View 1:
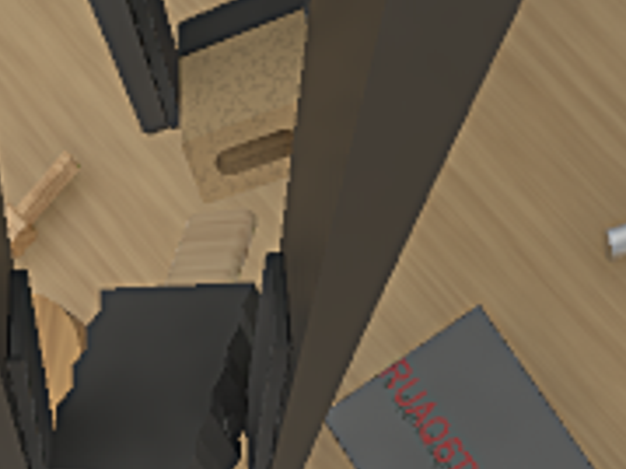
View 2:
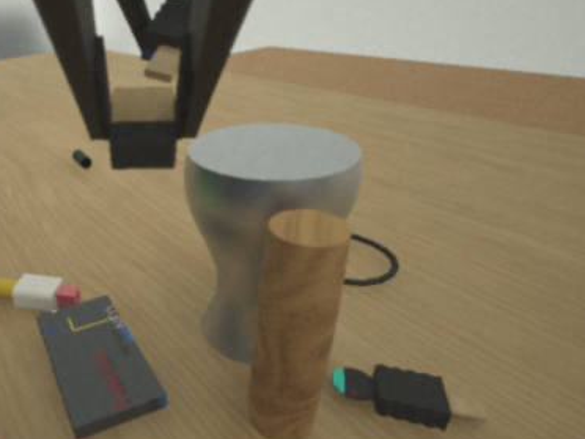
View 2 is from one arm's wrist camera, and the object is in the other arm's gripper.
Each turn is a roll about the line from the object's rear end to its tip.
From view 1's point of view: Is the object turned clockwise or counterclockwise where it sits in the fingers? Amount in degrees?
Counterclockwise, 24 degrees
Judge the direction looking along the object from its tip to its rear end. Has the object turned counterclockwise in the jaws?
No
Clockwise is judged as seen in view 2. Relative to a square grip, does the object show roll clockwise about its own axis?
Yes
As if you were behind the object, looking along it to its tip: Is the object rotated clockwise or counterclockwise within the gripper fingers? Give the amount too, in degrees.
Counterclockwise, 24 degrees
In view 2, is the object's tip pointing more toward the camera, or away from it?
Toward
